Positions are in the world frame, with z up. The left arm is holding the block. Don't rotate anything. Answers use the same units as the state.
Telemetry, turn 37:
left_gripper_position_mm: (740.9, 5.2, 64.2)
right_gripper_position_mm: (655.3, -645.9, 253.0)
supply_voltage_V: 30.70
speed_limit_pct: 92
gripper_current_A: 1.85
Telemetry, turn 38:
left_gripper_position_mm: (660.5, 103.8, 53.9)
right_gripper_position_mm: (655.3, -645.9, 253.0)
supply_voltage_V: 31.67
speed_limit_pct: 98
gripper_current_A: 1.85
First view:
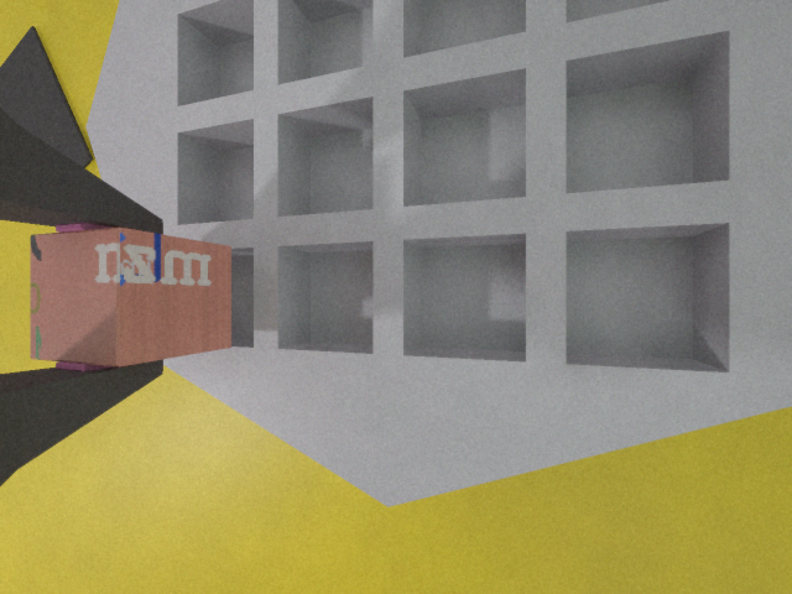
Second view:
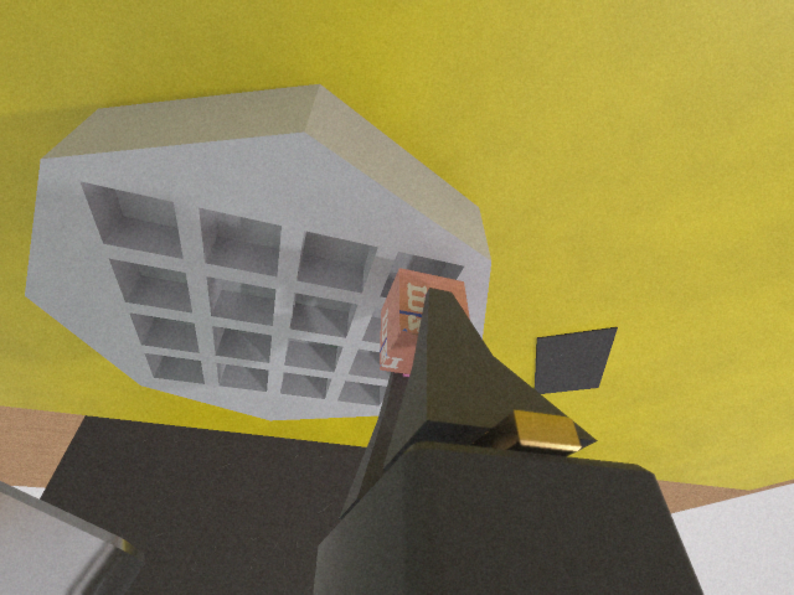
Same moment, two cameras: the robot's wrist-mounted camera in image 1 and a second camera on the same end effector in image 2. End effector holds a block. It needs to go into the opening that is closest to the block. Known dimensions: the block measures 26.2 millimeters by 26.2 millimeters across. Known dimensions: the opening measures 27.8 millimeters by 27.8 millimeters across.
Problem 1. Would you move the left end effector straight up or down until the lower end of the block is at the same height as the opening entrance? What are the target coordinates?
(660.5, 103.8, 46.5)
